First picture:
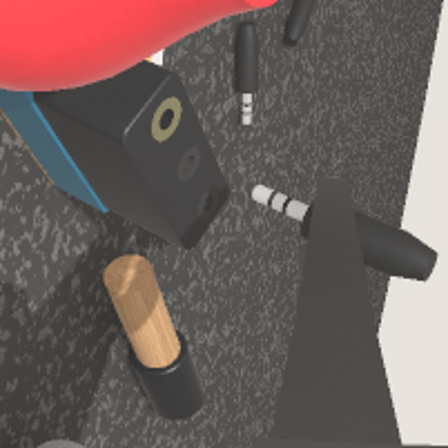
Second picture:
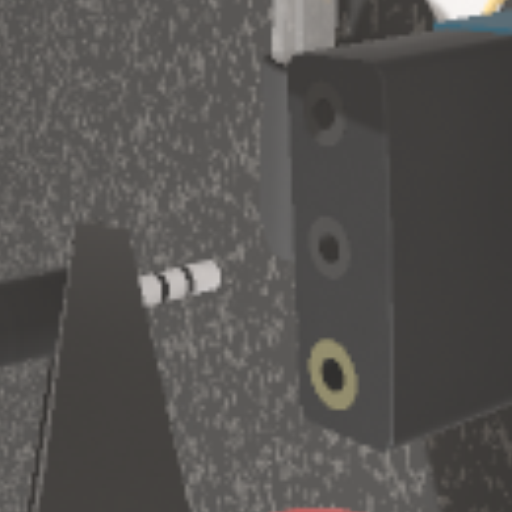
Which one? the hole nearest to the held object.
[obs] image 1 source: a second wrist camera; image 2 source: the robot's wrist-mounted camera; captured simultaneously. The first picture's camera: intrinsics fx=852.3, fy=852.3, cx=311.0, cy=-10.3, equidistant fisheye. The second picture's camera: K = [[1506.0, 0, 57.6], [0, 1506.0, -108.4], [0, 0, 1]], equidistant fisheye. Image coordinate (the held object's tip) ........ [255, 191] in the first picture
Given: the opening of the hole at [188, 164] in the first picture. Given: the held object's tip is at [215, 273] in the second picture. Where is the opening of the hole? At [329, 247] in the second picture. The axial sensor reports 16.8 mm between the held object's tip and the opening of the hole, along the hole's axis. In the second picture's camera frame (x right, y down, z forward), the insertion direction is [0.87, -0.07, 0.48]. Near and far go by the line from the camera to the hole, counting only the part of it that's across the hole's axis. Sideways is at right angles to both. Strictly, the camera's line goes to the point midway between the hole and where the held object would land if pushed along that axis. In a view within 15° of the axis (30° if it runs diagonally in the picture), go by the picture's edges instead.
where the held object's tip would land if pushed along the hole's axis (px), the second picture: [326, 246]
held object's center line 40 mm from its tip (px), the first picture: [430, 266]
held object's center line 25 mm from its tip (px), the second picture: [29, 318]
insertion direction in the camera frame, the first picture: [-0.86, -0.27, 0.44]
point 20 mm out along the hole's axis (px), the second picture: [196, 280]
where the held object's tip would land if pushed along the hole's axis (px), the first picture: [190, 162]
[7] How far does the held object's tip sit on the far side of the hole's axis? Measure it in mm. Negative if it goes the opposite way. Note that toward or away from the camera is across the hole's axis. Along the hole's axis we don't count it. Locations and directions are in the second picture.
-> 1
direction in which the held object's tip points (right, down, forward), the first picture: [-0.85, -0.27, 0.45]
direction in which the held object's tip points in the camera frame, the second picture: [0.87, -0.07, 0.49]
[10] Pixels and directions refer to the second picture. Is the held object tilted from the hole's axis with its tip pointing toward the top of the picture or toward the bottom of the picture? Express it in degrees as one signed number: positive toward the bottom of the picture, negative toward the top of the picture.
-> 0
